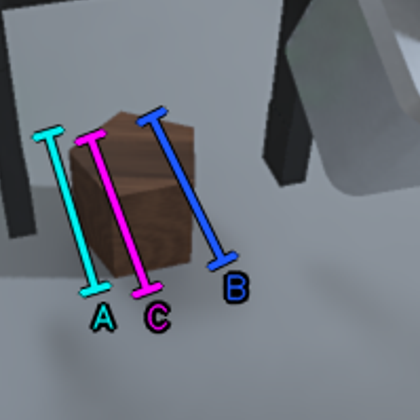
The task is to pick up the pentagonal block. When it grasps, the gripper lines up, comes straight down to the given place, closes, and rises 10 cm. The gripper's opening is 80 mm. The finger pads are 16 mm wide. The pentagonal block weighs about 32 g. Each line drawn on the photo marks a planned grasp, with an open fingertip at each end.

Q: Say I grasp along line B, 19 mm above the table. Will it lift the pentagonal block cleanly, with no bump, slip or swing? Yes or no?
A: Yes
